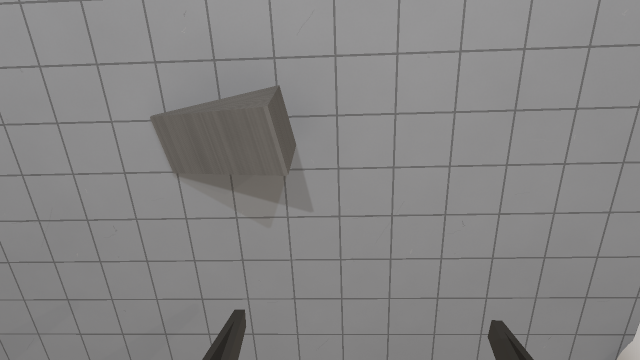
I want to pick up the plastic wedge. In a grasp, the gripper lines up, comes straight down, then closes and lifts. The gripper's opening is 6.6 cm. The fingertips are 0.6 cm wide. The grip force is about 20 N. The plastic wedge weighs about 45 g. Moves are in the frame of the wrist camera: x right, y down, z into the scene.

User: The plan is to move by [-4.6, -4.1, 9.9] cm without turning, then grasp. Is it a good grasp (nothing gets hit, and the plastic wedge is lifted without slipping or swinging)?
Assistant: No.

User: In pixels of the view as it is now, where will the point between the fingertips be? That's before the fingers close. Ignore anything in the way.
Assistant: [253, 176]

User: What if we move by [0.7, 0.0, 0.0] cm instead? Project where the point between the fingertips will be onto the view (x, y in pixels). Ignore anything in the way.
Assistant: [393, 323]

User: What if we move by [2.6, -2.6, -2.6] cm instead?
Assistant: [503, 239]
